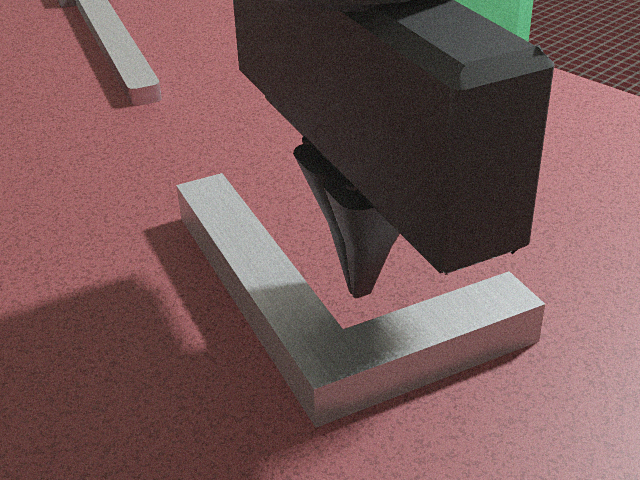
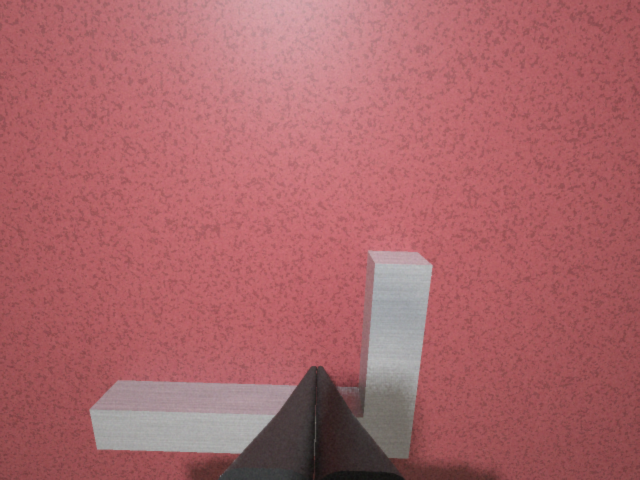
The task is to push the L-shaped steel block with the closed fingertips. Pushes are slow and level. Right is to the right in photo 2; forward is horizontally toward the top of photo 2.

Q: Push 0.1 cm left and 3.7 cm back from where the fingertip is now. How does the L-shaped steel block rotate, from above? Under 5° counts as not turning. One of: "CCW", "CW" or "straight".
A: CW
